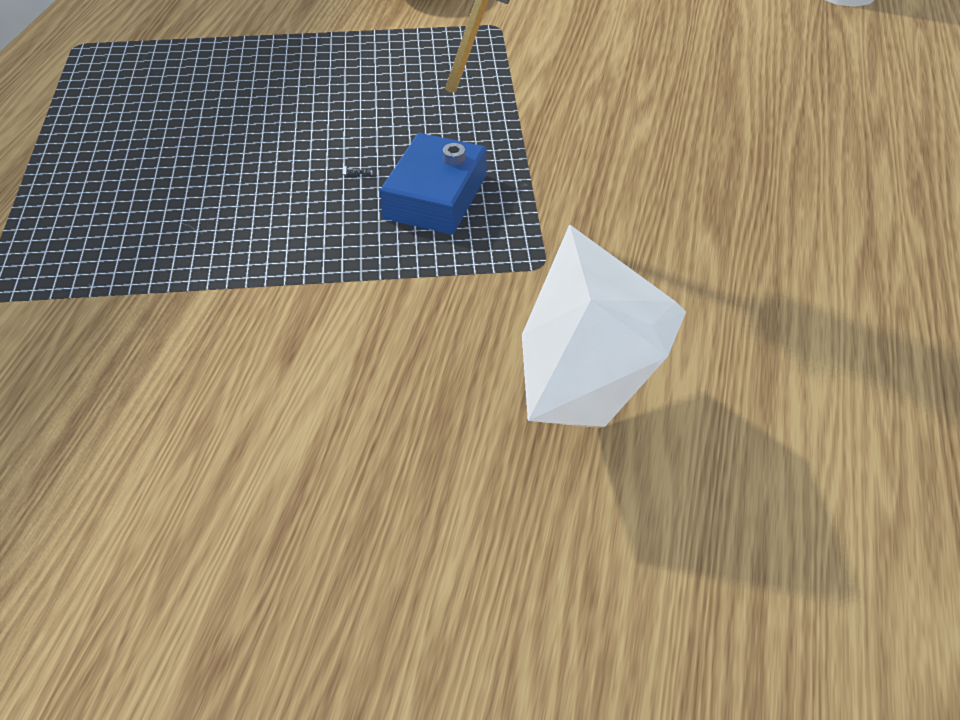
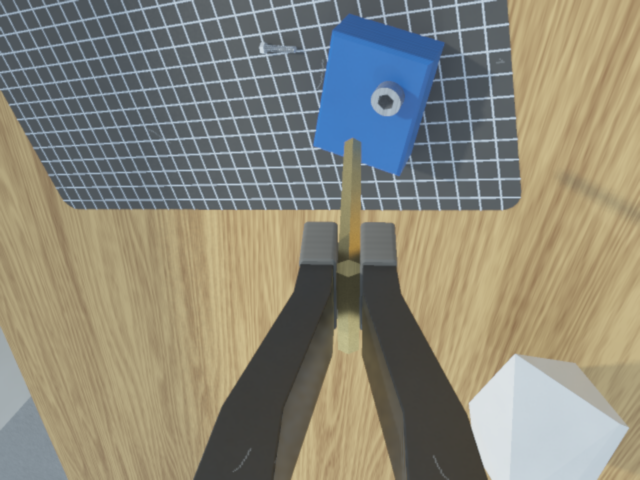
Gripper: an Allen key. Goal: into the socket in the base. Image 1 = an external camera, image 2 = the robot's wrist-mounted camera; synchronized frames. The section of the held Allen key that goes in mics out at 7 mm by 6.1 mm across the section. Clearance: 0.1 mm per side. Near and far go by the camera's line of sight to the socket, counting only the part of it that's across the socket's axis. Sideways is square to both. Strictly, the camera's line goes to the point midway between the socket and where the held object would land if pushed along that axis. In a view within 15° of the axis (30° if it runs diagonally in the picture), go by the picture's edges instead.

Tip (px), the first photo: (450, 89)
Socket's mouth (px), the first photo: (453, 149)
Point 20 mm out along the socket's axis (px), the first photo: (452, 119)
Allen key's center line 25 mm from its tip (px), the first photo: (464, 49)
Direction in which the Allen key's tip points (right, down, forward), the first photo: [-0.31, 0.63, 0.71]
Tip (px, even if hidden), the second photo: (352, 145)
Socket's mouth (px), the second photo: (385, 102)
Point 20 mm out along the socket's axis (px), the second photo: (370, 125)
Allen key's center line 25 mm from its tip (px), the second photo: (351, 182)
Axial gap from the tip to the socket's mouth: 37.9 mm
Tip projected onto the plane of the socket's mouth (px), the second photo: (383, 100)
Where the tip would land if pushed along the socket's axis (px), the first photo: (452, 148)
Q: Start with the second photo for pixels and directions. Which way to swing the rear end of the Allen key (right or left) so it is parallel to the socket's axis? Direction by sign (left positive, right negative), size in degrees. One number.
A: +15
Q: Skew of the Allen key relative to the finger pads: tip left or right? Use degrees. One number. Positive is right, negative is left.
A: 0
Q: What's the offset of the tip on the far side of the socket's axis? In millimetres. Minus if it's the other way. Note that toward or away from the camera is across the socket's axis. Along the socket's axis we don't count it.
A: -0.2
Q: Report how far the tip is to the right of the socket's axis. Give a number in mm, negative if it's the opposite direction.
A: -1.2
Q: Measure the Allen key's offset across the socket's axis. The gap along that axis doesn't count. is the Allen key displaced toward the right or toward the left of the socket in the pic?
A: toward the left
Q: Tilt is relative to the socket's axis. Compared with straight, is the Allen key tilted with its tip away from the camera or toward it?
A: It's tilted with its tip away from the camera.
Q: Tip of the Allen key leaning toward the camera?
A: No
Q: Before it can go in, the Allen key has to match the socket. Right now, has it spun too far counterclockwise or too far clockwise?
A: counterclockwise
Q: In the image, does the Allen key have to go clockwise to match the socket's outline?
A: Yes.
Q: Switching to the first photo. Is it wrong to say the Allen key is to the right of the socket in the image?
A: Yes
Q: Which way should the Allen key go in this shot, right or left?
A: It should go right.
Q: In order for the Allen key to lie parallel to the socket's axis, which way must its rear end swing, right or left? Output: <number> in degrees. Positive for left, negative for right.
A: +18
